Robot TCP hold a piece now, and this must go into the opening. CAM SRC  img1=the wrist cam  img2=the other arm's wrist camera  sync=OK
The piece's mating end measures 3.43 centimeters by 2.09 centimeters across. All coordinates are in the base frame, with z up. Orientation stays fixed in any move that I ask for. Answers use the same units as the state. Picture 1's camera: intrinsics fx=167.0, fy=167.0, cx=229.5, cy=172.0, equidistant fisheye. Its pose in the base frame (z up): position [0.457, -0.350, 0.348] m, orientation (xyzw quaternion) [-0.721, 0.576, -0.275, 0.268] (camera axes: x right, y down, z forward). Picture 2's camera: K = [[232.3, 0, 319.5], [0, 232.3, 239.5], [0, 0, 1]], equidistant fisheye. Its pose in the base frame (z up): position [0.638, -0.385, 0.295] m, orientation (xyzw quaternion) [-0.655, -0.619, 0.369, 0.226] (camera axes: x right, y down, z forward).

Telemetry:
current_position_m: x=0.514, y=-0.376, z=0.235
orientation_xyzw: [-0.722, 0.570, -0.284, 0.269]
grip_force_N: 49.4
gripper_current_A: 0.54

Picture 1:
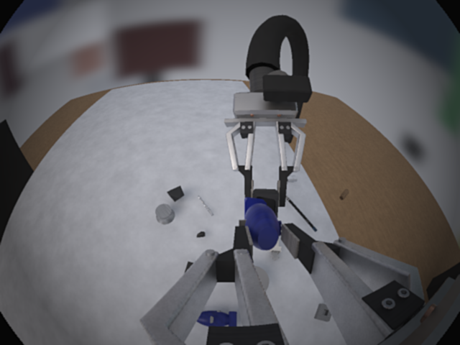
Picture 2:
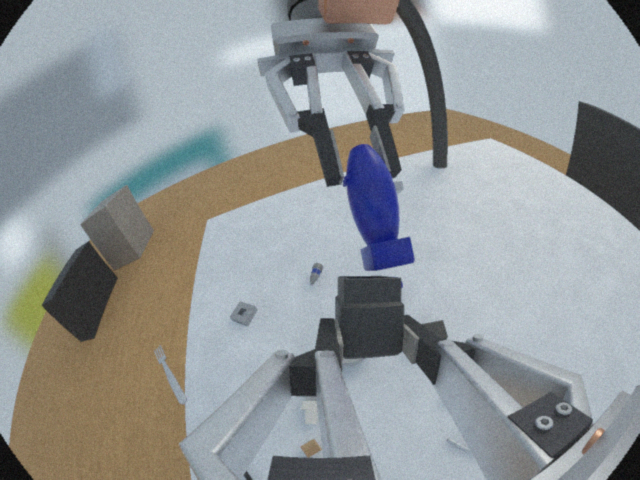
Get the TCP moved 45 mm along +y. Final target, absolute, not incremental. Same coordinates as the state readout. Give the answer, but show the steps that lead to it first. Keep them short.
Now at x=0.514, y=-0.376, z=0.235
Move by x=0.000, y=0.045, z=0.000
x: 0.514 + 0.000 = 0.514
y: -0.376 + 0.045 = -0.331
z: 0.235 + 0.000 = 0.235
Answer: x=0.514, y=-0.331, z=0.235
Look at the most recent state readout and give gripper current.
0.54 A
